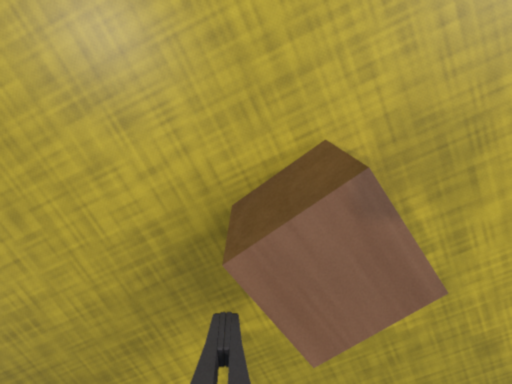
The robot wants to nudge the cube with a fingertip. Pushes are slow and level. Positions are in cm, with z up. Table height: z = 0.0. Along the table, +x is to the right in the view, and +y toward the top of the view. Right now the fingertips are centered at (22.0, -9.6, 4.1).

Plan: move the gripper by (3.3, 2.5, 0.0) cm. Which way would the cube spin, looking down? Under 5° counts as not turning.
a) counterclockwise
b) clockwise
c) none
c

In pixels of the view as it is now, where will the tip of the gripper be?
(310, 268)

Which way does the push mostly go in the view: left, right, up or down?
right

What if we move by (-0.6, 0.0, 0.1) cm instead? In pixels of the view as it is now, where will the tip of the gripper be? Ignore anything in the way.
(211, 322)

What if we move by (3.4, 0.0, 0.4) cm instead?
(312, 326)

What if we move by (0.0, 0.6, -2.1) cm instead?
(229, 279)

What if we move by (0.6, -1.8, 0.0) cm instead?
(240, 355)

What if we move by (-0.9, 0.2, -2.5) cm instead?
(211, 280)

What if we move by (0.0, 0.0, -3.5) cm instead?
(231, 273)
